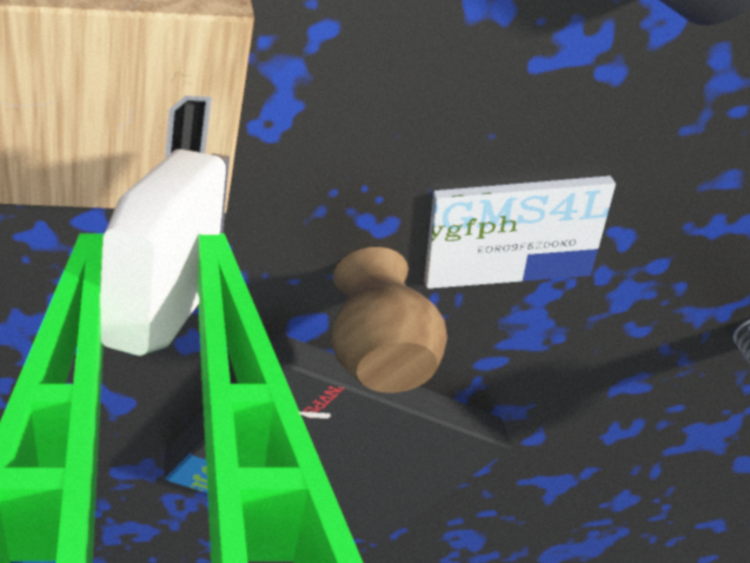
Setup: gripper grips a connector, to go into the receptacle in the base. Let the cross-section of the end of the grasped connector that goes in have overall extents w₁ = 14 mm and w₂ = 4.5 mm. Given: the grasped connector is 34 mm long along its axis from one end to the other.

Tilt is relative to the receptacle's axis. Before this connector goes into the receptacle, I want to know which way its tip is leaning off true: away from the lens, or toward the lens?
Away from the lens
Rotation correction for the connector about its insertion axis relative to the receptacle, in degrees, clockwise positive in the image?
+3
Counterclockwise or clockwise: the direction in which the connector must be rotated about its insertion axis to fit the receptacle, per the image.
clockwise
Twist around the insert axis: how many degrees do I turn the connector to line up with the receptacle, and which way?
3°, clockwise
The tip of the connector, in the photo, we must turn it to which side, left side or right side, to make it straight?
left
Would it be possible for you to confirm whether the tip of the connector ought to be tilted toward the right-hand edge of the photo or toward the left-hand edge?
It ought to be tilted toward the left-hand edge.
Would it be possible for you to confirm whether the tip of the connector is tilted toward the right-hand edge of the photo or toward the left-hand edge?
It is tilted toward the right-hand edge.
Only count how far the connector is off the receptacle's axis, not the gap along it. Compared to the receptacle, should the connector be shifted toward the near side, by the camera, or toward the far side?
Toward the near side, 4 mm.
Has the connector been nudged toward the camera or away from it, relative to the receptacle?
Away from it
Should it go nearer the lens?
Yes
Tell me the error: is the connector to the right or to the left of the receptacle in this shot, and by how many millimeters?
To the right, 3 millimeters
